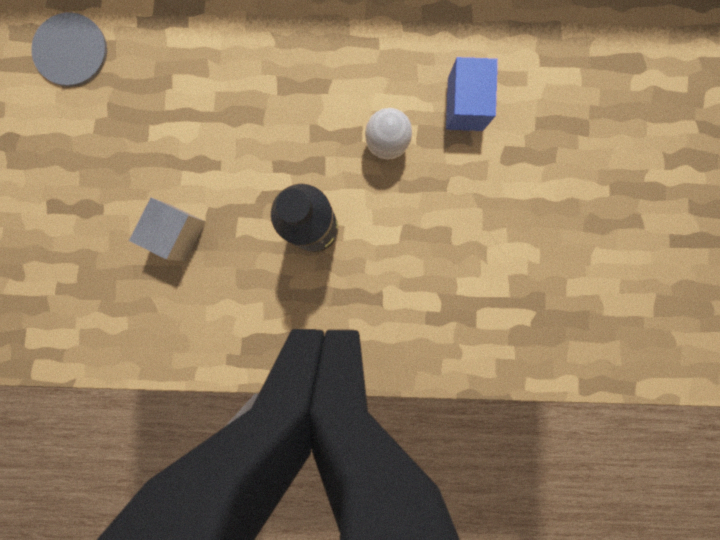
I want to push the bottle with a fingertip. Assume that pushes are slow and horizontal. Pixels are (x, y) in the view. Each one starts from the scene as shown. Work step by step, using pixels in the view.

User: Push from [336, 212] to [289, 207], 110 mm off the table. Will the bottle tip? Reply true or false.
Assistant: Center of mass: [307, 220]
The push is 110 mm up, and the edge of the base is 29 mm past the center of mass.
Tipping takes table friction over about 0.3, and most tables have more.
Answer: true

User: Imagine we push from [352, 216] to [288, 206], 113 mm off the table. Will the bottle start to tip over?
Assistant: Center of mass: [307, 220]
The push is 113 mm up, and the edge of the base is 29 mm past the center of mass.
Tipping takes table friction over about 0.3, and most tables have more.
Answer: Yes.
